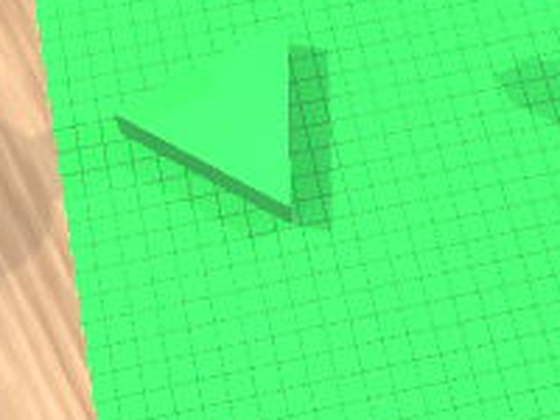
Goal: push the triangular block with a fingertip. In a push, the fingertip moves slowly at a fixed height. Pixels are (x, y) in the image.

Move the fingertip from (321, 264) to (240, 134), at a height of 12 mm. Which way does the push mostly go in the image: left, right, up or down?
up

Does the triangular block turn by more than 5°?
No
